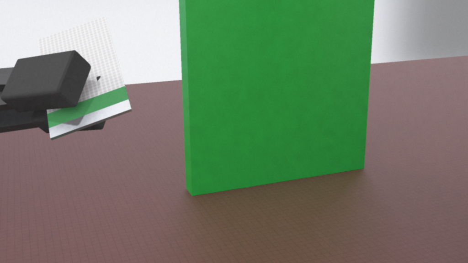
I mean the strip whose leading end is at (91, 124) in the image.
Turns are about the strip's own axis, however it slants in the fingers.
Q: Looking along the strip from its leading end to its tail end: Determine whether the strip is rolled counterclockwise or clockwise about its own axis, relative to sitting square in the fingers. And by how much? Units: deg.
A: Clockwise, 16°
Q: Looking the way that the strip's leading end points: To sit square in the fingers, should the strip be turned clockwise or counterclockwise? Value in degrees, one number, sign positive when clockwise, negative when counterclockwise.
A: +16
